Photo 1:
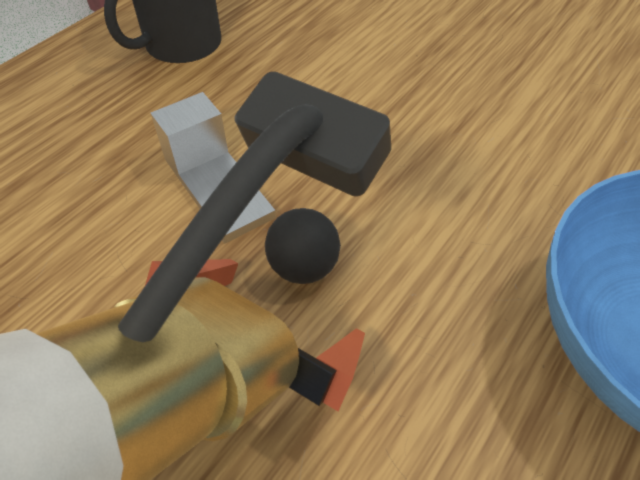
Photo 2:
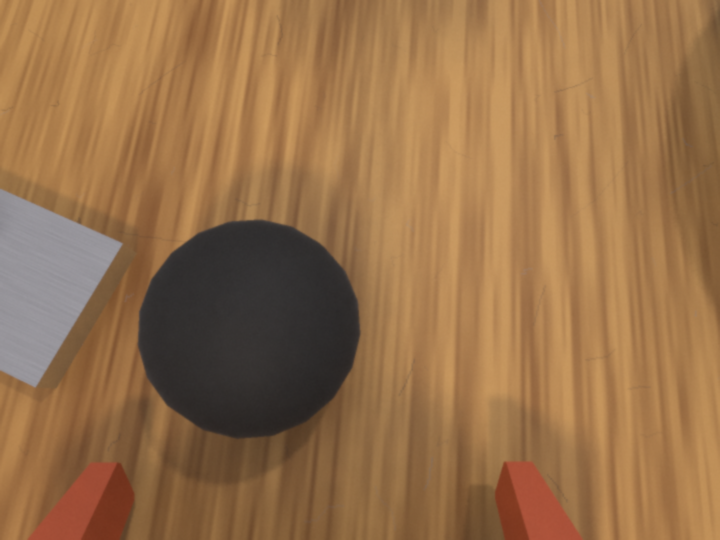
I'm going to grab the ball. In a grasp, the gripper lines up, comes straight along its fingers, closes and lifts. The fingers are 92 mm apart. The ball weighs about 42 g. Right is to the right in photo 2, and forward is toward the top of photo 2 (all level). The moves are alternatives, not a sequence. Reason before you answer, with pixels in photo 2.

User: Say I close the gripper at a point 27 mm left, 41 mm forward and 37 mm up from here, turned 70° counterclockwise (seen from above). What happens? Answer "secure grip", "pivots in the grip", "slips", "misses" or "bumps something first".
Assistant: Open fingertips: (46, 523) and (255, 89)
Their height above the table: 49 mm
Way in: clear.
The fingers overlap it by 12 mm from their tips.
They meet a corner or a slope.
That's too steep for friction to hold.
Answer: slips

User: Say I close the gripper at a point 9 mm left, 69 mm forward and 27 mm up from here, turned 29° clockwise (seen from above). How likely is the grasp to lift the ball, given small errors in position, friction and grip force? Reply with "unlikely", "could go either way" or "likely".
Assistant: Open fingertips: (112, 88) and (452, 265)
Their height above the table: 39 mm
Way in: clear.
The fingers overlap it by 25 mm from their tips.
They meet a corner or a slope.
That's too steep for friction to hold.
Answer: unlikely

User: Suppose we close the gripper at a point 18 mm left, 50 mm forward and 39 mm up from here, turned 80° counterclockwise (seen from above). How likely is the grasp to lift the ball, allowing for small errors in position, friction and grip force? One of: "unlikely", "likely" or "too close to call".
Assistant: Open fingertips: (145, 482) and (262, 42)
Their height above the table: 51 mm
Way in: clear.
The fingers overlap it by 8 mm from their tips.
They meet a corner or a slope.
That's too steep for friction to hold.
Answer: unlikely

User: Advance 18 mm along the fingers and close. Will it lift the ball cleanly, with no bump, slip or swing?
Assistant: Open fingertips: (152, 418) and (483, 417)
Their height above the table: 1 mm
Way in: a finger hits the table at (485, 456).
Answer: No.

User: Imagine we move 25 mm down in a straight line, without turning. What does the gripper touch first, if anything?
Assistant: Path of the gripper's tip: (314, 477) to (321, 465)
Height above the table: 12 mm to -13 mm
After 7 mm, a finger hits the table at (487, 493).
Answer: The table
